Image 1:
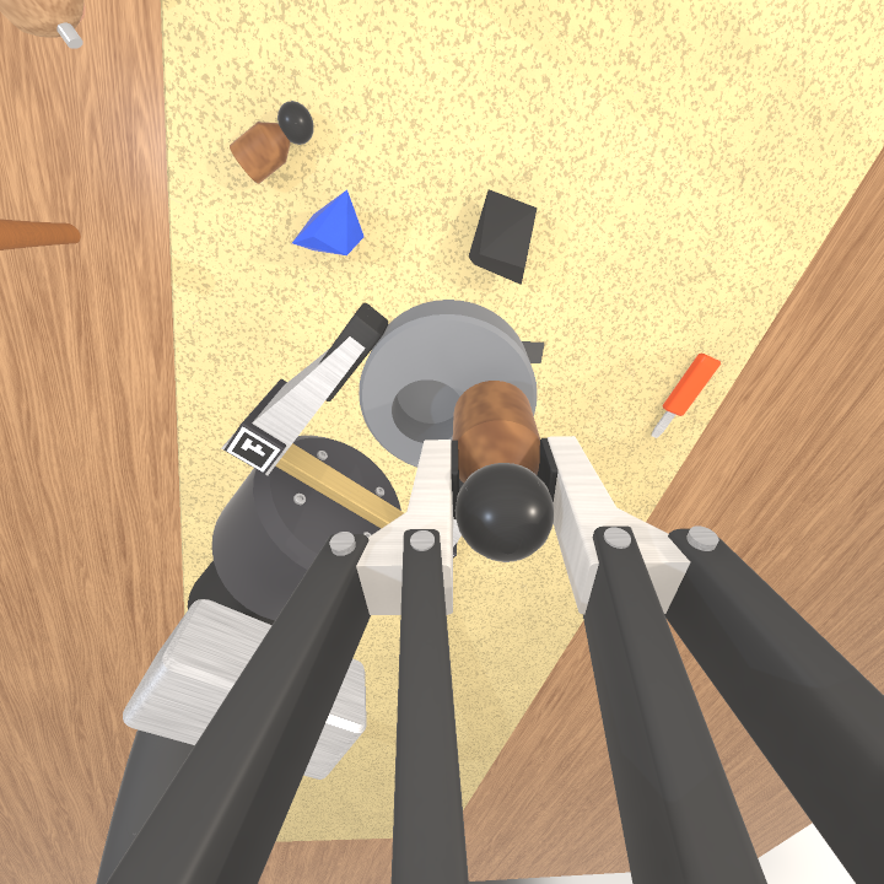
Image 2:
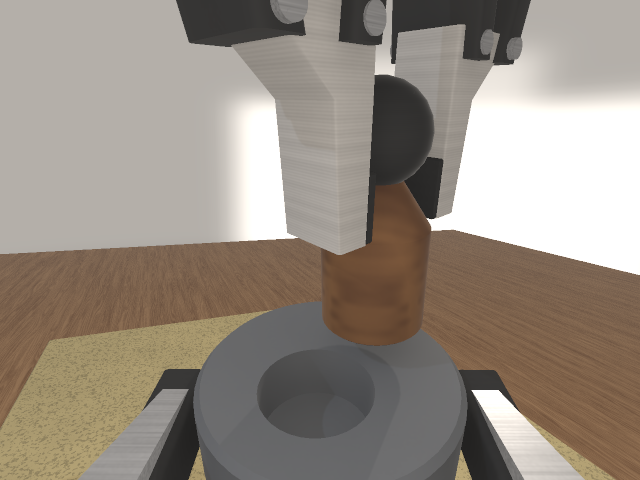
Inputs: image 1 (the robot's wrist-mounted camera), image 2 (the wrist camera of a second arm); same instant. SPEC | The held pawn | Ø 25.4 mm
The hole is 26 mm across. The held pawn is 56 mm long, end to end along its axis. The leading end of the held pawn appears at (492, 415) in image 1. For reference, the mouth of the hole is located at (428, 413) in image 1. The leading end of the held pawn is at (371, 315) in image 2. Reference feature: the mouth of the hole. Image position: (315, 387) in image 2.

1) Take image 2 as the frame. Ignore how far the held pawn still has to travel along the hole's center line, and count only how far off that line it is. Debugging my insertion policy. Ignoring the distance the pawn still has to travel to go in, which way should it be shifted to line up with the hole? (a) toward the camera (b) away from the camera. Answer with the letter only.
a
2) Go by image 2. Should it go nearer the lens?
Yes
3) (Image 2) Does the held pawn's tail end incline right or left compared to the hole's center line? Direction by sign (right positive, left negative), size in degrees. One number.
-1
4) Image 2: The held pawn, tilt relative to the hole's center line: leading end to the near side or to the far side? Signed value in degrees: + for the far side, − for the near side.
0
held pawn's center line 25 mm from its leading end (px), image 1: (497, 460)
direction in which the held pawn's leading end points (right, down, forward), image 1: [0.05, -0.56, 0.83]
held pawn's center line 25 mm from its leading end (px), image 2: (374, 223)
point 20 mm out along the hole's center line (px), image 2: (315, 309)
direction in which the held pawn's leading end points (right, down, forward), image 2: [0.02, 0.93, 0.37]
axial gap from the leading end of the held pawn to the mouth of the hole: 7 mm
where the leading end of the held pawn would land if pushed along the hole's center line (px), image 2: (370, 339)
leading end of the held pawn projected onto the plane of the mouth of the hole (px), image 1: (490, 404)
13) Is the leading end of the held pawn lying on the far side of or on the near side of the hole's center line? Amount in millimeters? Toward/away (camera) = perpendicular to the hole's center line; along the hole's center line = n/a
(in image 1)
4 mm to the near side
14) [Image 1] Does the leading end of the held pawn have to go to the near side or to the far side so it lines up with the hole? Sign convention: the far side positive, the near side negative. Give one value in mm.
4
